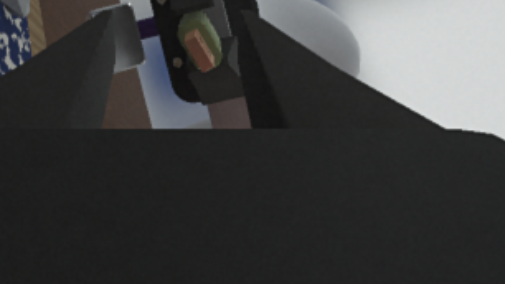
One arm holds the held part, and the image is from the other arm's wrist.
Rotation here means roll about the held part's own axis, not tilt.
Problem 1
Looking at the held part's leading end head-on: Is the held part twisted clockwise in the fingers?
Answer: no

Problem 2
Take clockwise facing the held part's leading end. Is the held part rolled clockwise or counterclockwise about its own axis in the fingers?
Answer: counterclockwise

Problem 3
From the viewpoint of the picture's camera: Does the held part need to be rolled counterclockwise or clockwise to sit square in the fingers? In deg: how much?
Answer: clockwise, 16 deg
